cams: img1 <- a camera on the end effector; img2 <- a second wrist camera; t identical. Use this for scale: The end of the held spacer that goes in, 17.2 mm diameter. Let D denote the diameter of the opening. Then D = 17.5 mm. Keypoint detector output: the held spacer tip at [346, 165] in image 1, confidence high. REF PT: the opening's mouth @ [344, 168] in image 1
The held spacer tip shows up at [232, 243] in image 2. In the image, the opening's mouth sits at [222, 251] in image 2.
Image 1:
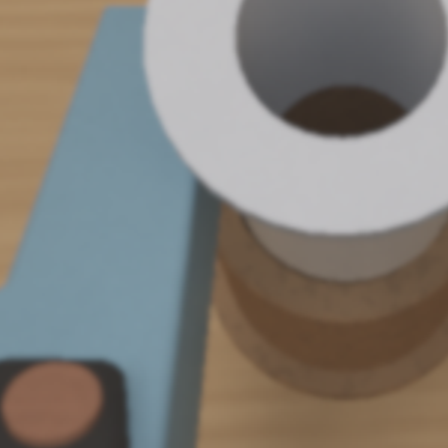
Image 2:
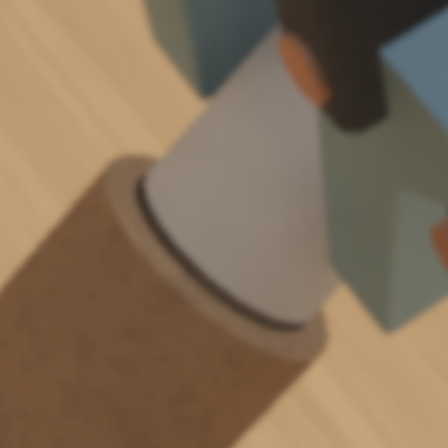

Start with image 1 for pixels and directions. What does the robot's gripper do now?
It's lined up and straight, so push it straight in.
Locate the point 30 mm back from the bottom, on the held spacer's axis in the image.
[341, 40]
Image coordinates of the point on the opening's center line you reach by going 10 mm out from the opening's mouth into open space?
[344, 134]
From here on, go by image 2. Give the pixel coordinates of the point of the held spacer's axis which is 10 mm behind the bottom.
[313, 153]
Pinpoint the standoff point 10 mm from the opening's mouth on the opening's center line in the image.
[303, 162]
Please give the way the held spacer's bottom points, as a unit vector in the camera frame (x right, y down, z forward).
[-0.65, 0.69, 0.32]
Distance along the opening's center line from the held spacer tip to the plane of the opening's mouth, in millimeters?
1.1 mm
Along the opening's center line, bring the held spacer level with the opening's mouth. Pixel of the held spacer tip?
[223, 253]
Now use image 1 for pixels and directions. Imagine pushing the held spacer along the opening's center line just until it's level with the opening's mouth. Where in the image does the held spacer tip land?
[346, 168]
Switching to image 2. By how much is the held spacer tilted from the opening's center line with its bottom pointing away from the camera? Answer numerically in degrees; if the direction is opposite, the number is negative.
0
